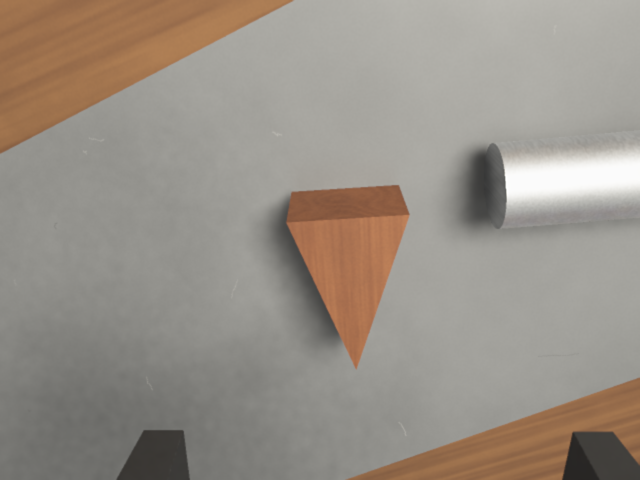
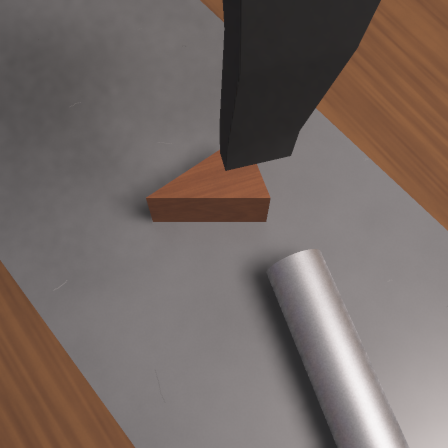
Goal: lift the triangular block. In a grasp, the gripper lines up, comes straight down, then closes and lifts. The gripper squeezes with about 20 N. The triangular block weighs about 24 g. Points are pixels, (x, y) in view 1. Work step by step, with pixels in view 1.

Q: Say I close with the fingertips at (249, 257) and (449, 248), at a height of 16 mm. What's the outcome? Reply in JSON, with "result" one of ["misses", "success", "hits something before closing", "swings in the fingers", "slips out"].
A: Way in: clear.
The fingers overlap it by 16 mm from their tips.
Width at the pads: 35 mm
Once gripped, the pads press on it about 20° from head-on.
Weight: about 24 g
Center of mass: (349, 254), 1 mm horizontally from the middle of where it's gripped
The pads can hold that.
Answer: {"result": "success"}
